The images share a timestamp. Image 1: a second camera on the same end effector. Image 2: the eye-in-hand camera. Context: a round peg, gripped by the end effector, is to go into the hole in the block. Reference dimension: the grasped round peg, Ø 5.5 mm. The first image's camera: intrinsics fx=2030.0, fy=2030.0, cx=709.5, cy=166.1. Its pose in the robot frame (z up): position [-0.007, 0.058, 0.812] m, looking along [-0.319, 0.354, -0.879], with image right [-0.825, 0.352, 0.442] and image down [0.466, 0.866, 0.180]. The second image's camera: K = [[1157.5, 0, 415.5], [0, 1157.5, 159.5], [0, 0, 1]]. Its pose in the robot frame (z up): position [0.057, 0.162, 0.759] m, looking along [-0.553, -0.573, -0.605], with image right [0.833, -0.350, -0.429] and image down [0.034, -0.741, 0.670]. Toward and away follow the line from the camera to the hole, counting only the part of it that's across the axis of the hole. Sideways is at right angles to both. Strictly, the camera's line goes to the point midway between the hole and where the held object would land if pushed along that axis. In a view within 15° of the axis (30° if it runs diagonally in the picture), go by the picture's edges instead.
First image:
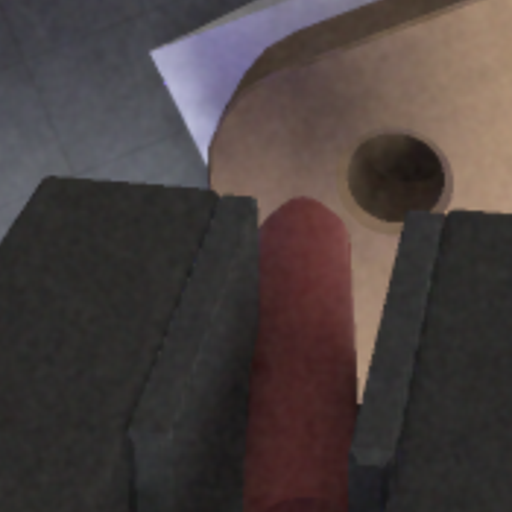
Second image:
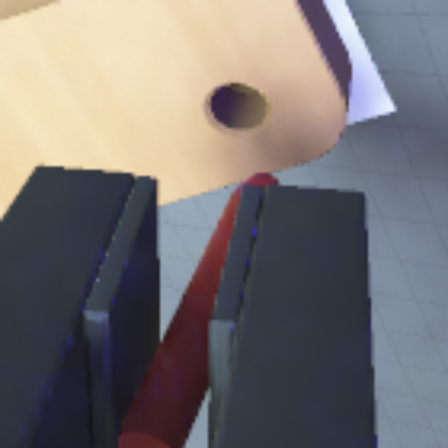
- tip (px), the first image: (302, 222)
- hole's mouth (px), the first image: (394, 181)
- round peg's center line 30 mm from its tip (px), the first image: (303, 479)
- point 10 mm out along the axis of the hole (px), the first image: (376, 242)
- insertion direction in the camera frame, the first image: [-0.03, -0.37, 0.93]
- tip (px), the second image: (264, 185)
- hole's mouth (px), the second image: (237, 110)
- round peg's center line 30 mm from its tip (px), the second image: (169, 398)
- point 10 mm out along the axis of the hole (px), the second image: (224, 165)
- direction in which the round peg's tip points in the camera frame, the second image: [0.17, -0.59, 0.79]
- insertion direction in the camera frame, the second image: [0.02, -0.62, 0.79]
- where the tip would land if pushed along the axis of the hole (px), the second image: (276, 124)
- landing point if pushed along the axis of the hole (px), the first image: (328, 156)

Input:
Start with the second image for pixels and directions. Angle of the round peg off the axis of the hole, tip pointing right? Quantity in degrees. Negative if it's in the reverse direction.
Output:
+9

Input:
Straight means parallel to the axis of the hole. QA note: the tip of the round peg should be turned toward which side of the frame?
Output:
Left

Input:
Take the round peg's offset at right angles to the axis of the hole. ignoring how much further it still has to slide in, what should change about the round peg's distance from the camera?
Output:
make it closer

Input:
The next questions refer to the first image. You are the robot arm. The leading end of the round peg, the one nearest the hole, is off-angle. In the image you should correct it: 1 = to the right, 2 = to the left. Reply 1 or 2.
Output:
1
